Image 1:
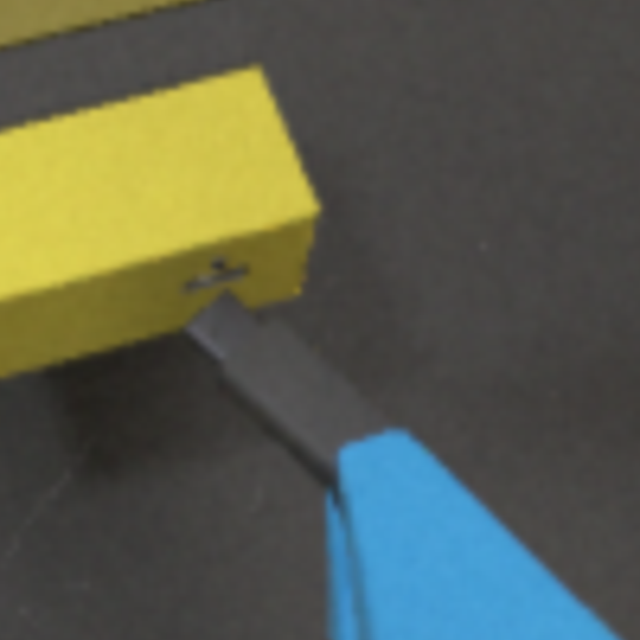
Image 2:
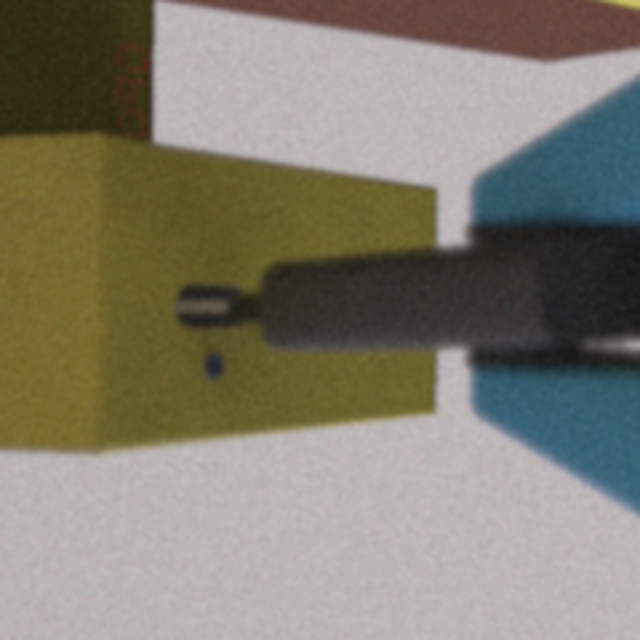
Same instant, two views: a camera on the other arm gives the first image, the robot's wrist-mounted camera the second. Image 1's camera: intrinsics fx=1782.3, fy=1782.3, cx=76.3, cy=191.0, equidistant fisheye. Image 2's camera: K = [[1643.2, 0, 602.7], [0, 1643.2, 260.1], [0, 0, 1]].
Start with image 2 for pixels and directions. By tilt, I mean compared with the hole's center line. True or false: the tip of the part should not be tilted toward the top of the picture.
False
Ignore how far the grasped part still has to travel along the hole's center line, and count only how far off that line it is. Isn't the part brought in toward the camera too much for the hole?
No
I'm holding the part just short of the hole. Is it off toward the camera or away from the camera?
It's off away from the camera.
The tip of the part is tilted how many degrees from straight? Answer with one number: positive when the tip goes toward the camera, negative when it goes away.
-27°
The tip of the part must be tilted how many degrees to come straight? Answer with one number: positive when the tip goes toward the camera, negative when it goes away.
+27°
